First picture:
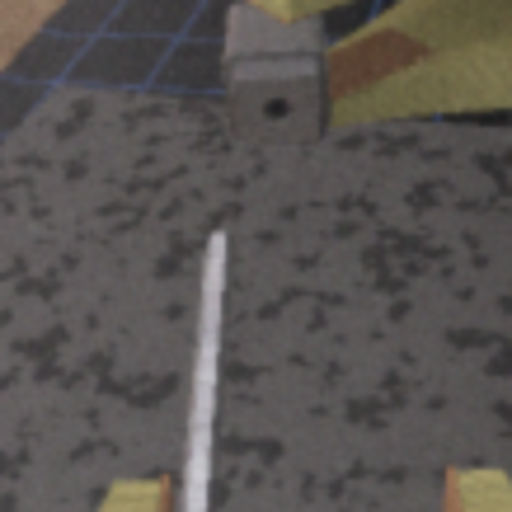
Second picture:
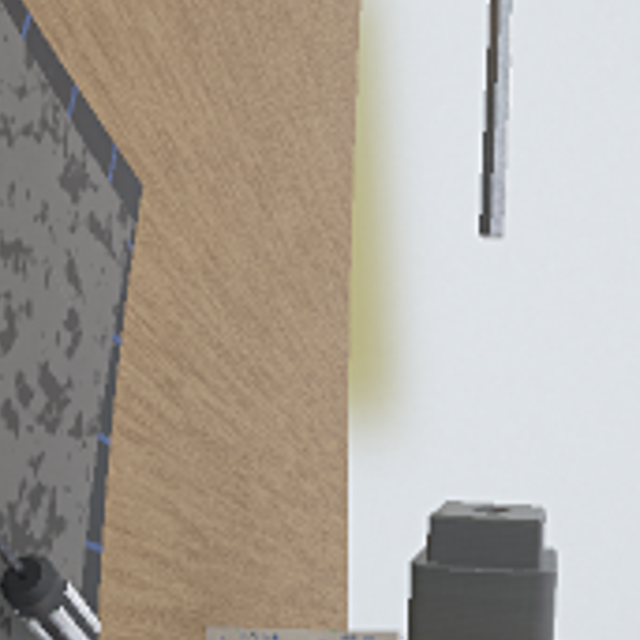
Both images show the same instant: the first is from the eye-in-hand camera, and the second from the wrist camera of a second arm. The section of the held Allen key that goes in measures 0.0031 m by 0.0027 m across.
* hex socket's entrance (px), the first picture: [277, 111]
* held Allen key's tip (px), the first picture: [220, 241]
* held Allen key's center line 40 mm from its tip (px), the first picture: [199, 492]
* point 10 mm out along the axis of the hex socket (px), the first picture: [277, 146]
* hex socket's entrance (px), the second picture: [490, 510]
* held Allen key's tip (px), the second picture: [492, 237]
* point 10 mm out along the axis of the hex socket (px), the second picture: [495, 411]
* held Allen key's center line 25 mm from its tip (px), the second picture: [500, 27]
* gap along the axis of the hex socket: 29.0 mm
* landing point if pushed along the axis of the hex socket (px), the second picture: [479, 501]
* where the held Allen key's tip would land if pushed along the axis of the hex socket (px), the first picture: [230, 124]
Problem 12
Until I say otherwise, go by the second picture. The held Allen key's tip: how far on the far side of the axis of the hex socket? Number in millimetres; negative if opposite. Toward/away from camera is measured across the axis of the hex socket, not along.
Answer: +6.8
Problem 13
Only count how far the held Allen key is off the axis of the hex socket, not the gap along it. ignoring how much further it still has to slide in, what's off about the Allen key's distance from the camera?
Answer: it's too far
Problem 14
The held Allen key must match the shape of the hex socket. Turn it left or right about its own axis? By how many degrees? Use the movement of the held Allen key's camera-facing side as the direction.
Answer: Hard to tell from this view: somewhere between 22° left and 27° right. I'd look again from closer, or from another side.
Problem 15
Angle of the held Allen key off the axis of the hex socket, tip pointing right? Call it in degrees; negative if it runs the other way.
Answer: 0
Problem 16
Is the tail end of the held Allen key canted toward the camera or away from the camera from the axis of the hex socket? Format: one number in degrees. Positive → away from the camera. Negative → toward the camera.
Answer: 0
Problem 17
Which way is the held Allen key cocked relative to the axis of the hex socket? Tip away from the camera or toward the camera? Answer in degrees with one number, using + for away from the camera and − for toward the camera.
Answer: 0
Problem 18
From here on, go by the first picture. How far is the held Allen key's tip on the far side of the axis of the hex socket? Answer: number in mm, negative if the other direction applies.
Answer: +2.5
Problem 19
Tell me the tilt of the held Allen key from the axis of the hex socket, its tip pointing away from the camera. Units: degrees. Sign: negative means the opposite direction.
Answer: 0
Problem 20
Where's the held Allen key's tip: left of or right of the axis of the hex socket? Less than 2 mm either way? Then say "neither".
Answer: left
